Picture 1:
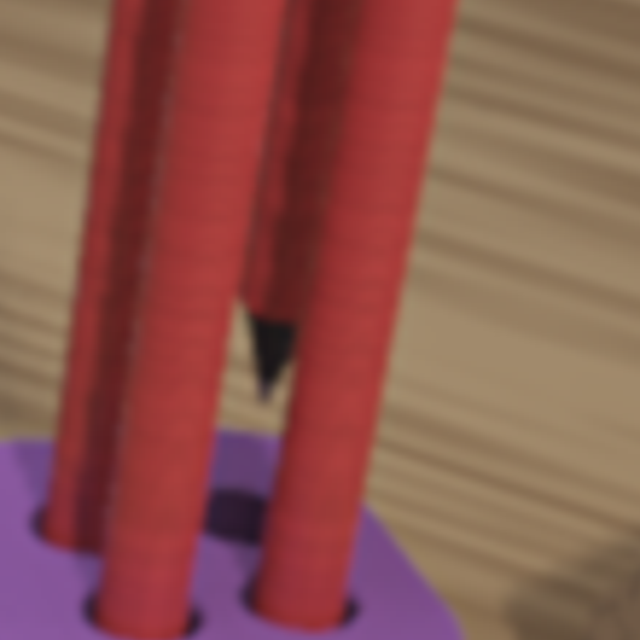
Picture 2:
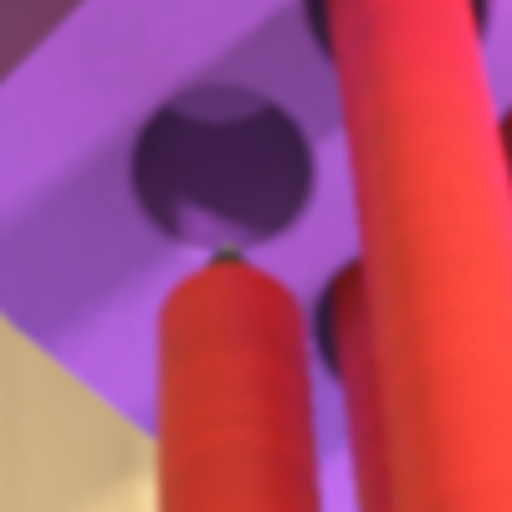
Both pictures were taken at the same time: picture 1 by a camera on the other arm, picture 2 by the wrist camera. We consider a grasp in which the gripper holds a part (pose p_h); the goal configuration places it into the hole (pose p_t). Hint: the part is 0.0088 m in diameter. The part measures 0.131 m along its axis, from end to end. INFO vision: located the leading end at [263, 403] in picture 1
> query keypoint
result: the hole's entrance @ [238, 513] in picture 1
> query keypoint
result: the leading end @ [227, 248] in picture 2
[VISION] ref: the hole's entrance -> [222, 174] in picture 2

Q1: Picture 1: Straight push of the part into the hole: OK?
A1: Yes. It's lined up and straight, so guide it straight in.
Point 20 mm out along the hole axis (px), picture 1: [267, 339]
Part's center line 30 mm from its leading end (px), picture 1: [310, 124]
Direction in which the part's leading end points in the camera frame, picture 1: [-0.06, 0.85, 0.53]
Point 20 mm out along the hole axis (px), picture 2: [229, 309]
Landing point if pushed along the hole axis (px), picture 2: [222, 163]
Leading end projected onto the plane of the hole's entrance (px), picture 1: [244, 516]

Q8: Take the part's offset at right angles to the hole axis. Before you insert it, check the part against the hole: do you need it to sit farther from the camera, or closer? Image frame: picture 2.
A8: Farther

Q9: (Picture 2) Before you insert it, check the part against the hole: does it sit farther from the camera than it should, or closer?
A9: Closer
